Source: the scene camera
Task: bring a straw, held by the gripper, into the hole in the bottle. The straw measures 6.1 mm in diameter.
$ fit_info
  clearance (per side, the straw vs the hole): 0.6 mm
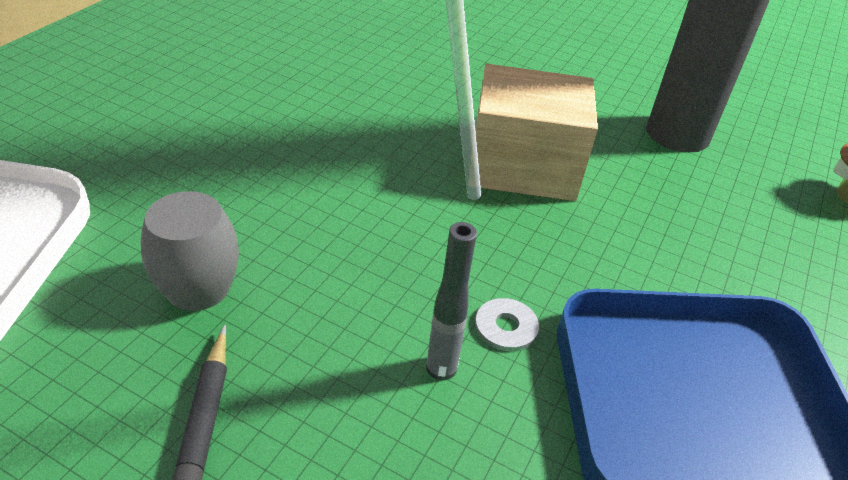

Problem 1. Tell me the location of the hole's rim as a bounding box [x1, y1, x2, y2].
[455, 225, 471, 236]
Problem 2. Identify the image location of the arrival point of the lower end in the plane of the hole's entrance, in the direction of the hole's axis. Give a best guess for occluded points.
(468,229)
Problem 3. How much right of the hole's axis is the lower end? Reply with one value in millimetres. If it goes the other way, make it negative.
2.3
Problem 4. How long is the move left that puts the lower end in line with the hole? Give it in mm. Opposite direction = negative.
2.3
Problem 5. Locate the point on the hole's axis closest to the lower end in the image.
(468,196)
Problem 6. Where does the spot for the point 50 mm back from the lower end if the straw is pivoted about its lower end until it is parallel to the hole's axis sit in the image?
(490,98)
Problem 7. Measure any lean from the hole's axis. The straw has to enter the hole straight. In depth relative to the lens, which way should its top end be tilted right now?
Away from the lens
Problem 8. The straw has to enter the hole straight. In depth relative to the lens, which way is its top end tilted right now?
Toward the lens
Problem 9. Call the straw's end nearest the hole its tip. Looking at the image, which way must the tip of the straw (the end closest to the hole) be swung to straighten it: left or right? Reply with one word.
left
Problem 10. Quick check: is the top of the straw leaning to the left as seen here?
Yes.
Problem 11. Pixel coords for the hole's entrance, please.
(463,230)
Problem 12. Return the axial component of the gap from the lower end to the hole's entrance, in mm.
20.9 mm
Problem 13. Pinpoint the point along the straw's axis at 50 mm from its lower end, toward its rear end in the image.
(464,103)
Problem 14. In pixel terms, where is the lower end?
(474,195)
